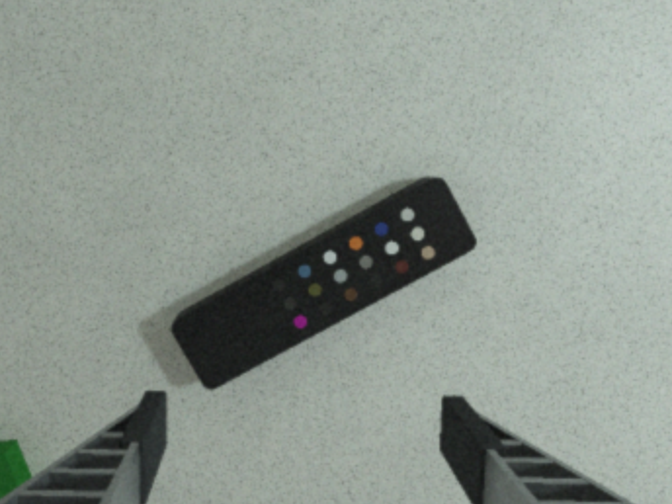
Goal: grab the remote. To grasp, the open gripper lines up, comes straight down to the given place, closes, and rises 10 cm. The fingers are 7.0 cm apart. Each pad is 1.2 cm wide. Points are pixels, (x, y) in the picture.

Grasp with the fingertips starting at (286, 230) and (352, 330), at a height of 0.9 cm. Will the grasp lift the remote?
Yes
